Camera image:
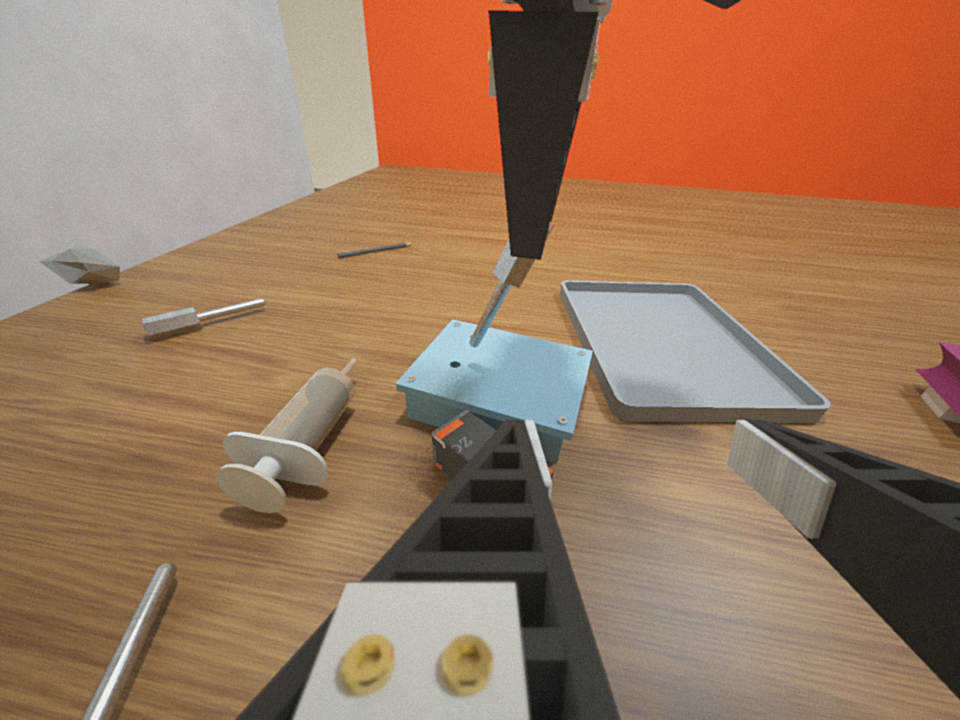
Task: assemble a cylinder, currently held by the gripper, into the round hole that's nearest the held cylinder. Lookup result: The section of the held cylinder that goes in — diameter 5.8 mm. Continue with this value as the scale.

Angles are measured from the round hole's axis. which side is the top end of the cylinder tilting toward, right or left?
right
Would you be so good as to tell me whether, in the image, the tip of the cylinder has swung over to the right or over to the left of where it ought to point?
It has swung 20° over to the left.
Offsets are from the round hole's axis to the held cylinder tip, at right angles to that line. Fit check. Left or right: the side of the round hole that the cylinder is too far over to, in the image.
Right
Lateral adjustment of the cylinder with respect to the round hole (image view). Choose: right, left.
Left
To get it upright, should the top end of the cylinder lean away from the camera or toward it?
away
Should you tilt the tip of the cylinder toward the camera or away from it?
toward
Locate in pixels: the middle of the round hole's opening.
(455, 364)
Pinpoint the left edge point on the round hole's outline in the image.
(449, 364)
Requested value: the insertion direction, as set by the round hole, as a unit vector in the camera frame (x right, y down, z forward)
[-0.04, 0.81, 0.58]
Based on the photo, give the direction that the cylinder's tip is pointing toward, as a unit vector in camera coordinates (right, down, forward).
[-0.38, 0.69, 0.62]
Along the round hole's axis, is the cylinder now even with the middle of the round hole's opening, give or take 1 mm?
no
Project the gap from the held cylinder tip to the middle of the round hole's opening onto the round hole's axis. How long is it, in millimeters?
10.7 mm
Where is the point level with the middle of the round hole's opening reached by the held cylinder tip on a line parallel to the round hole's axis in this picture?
(472, 363)
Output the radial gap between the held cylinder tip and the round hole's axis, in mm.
9.1 mm
